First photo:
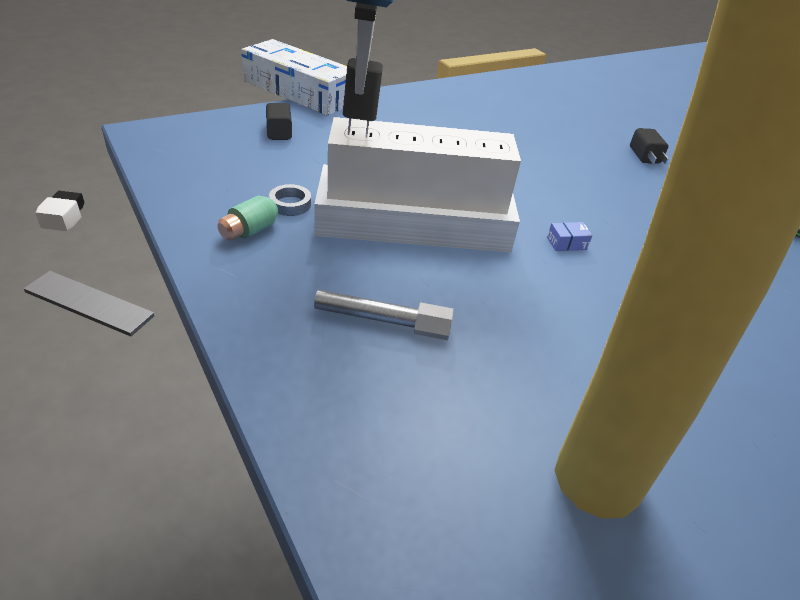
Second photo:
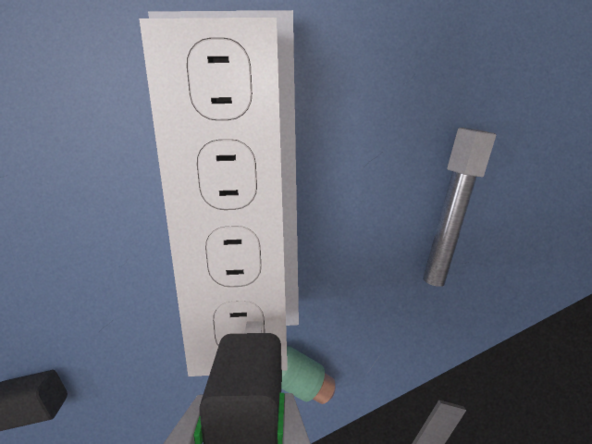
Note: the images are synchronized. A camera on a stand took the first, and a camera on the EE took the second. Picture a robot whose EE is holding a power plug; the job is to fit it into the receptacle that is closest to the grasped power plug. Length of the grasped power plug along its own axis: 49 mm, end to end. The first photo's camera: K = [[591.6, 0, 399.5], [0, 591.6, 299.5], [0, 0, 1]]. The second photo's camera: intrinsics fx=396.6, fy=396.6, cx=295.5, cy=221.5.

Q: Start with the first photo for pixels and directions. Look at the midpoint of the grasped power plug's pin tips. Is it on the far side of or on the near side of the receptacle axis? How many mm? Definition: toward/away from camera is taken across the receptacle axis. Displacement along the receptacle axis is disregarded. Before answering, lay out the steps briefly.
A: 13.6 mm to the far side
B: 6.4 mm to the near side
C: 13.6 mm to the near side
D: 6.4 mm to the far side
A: The first photo: tip at [357, 134], receptacle at [362, 133]
The second photo: tip at [255, 336], receptacle at [239, 328]
Let g be the gap along the axis, d the offset away from the first photo's camera, and s the offset to the right in the first photo
s ≈ -3.2 mm
In the first photo it looks -0.9 mm out along the axis: 0.9 g + 0.44 d = -0.9
In the second photo it looks 6.9 mm across the axis (right is positive): -0.98 d - 0.19 s = 6.9
Solving: g = 2.1 mm, d = -6.4 mm
Final answer: B
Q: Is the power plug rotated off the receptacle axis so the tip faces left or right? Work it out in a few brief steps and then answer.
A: Tip at [357, 134]
20 mm back along its center line: [360, 107]
If it were straight, that would be at [358, 108]
The difference has a component of 1.7 px right
At about 1.45 px/mm, that's 1.7 / 1.45 = 1.2 mm
Its tail end leans asin(1.2 / 20) = 3° that way, so its tip points left
Final answer: left
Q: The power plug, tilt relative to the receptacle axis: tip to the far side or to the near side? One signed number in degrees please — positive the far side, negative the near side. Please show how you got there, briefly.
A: If it were straight, the power plug would be seen about 64° from end-on
It's seen about 68° from end-on
Its tail end leans 68 - 64 = 4° to the far side, so its tip points to the near side
Final answer: -4
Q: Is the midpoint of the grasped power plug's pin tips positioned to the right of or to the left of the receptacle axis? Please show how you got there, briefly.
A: Tip at [357, 134], receptacle at [362, 133]
Gap along the axis ≈ 2.1 mm
Pushed straight in, it lands at [357, 137]
Its miss has a component of 4.5 px left
Scale that way ≈ 1.39 px/mm
Offset = 4.5 / 1.39 = 3.2 mm
Final answer: left
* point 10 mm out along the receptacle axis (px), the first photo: [362, 120]
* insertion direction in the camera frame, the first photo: [-0.09, 0.74, 0.66]
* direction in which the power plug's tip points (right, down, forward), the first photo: [-0.15, 0.78, 0.60]
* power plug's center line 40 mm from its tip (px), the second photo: [243, 408]
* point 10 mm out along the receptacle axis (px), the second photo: [237, 343]
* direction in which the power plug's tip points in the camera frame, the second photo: [0.00, -0.29, 0.96]
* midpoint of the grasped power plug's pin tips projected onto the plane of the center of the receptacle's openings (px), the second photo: [255, 333]
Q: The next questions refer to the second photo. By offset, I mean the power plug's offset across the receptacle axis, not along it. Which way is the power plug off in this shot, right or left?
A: It's off to the right.
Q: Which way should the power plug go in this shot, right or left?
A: It should go left.
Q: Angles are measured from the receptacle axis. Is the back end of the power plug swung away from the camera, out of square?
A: No
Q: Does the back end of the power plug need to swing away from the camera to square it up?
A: Yes
